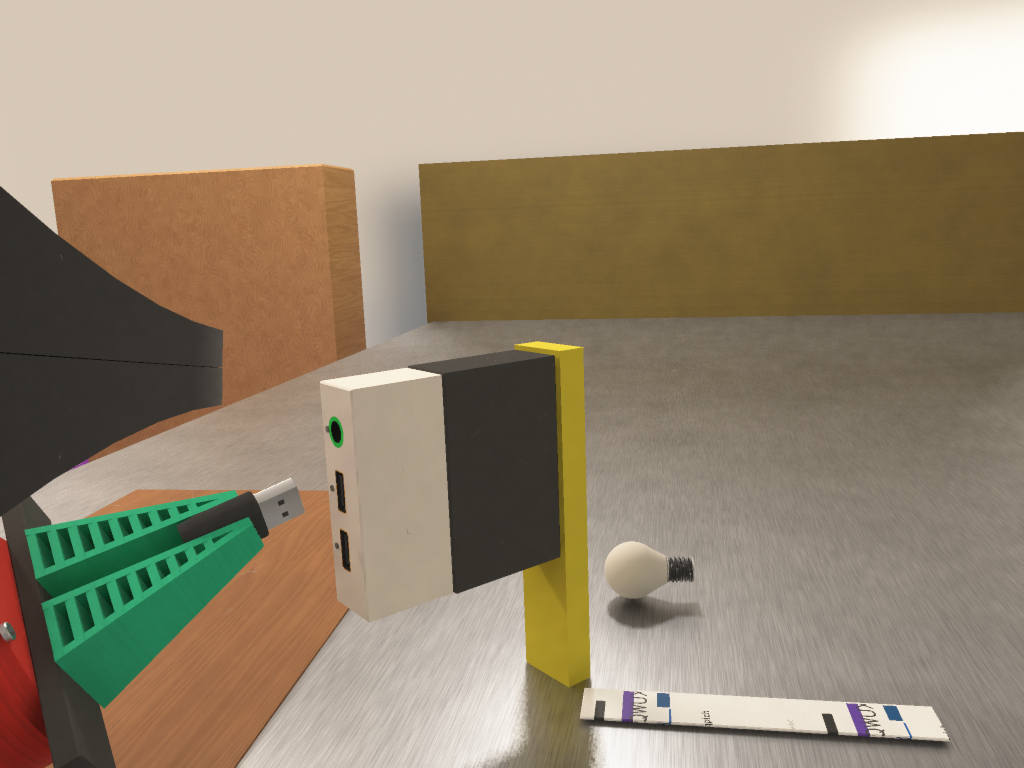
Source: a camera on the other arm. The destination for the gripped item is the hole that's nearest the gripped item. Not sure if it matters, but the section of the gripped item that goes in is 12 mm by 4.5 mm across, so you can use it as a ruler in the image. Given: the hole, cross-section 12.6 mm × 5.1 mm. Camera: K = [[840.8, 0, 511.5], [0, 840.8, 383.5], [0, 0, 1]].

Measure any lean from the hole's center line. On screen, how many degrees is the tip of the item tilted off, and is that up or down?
12°, up
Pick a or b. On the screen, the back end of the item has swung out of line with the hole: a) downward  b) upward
a
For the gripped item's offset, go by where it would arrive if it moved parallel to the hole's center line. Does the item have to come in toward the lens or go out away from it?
in
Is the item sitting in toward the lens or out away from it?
out
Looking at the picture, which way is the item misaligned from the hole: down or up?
Up
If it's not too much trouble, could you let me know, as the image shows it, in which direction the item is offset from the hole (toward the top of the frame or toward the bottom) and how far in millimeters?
Toward the top of the frame, 2.0 mm
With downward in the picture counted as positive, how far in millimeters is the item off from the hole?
-2.0 mm
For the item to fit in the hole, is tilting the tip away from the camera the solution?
Yes
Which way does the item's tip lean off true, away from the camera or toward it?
Toward
